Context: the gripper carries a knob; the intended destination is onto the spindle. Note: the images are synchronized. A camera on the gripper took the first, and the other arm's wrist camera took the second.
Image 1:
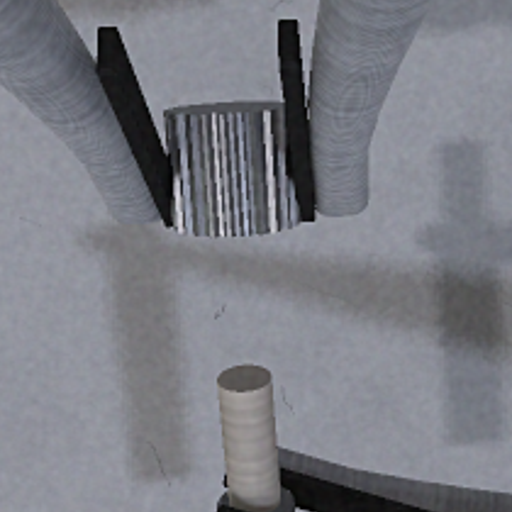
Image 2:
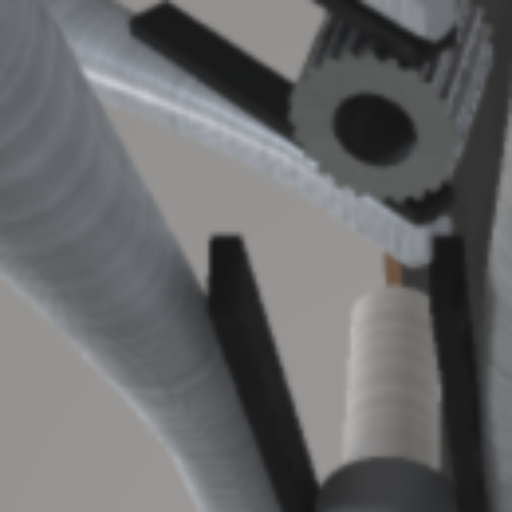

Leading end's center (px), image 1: (237, 224)
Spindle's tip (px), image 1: (244, 378)
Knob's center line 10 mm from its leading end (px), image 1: (231, 141)
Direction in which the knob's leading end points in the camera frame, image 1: [0.04, 0.96, 0.28]
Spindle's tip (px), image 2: (397, 320)
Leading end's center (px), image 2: (374, 130)
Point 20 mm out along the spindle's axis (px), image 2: (403, 161)
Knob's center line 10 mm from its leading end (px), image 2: (400, 62)
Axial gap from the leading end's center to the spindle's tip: 22.8 mm
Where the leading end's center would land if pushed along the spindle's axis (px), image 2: (364, 309)
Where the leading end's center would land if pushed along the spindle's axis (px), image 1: (251, 387)

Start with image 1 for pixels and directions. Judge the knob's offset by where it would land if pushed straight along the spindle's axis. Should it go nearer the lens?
No

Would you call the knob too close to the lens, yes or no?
Yes

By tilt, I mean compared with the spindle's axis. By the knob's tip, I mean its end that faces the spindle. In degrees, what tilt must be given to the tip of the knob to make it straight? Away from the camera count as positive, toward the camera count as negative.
+11°

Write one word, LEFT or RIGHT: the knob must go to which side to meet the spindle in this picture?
LEFT

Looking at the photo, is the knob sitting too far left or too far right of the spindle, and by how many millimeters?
Too far right, 0.8 mm
